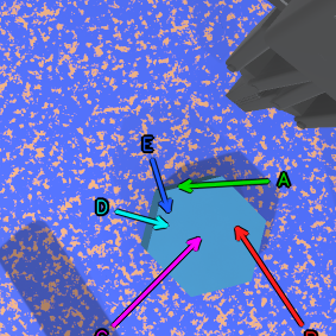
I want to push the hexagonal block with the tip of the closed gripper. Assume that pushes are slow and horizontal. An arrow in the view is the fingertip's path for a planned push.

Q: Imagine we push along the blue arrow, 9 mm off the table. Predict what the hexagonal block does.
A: It slides, and turns counterclockwise by about 20° (seen from above).
